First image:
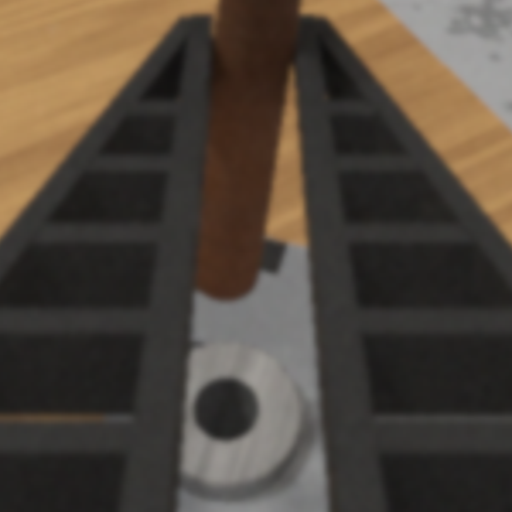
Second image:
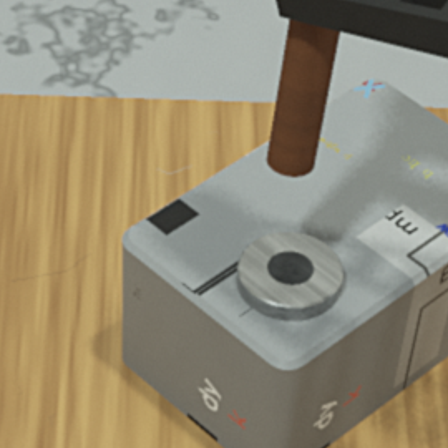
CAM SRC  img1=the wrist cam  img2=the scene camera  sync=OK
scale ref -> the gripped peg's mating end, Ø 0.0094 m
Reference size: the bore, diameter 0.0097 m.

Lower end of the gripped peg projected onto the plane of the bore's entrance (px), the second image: (279, 262)
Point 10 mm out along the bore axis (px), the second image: (295, 232)
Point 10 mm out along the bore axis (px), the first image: (225, 366)
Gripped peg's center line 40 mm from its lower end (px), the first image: (253, 51)
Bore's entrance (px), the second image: (290, 268)
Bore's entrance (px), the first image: (226, 408)
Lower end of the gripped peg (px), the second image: (290, 161)
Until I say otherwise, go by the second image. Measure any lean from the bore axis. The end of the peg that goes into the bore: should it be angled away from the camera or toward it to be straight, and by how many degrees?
Away from the camera, 5°
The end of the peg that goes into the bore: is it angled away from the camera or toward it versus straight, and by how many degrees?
Toward the camera, 5°
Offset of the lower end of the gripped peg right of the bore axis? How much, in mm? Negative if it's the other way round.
-3
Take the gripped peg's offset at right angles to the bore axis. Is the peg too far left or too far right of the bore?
left
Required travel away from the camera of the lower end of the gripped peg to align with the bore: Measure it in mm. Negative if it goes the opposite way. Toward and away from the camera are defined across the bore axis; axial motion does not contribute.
-1
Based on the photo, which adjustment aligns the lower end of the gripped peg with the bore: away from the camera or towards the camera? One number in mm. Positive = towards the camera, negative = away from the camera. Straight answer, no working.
1
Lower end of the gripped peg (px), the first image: (224, 270)
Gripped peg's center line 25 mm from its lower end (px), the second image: (310, 48)
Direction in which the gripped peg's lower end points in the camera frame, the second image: [-0.10, 0.62, 0.78]
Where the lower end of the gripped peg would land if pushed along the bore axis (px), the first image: (226, 390)
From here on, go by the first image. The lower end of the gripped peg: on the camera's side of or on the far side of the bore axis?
Far side
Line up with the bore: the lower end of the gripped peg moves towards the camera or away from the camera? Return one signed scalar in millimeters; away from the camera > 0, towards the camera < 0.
-3
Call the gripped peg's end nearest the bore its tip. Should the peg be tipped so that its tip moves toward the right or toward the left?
Its tip should move toward the right.
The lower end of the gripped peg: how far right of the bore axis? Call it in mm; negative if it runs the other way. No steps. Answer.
0
